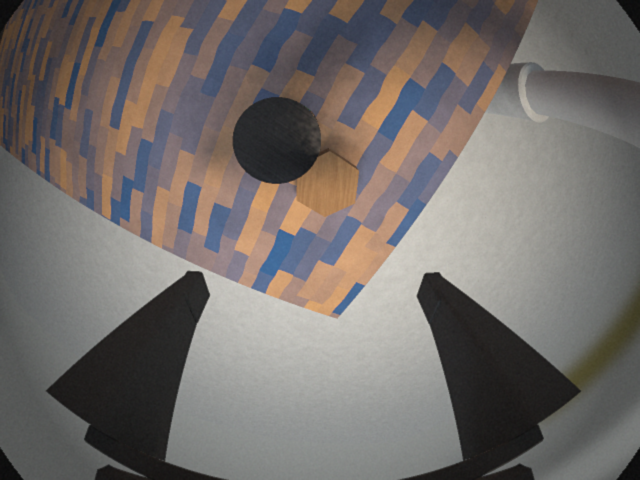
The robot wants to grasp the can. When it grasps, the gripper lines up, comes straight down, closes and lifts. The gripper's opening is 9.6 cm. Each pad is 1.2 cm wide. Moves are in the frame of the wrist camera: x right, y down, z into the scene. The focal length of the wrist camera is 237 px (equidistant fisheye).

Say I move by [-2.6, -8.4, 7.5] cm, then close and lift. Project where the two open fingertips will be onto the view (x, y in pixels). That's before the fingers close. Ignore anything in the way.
[223, 159] and [344, 157]

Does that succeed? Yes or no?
Yes
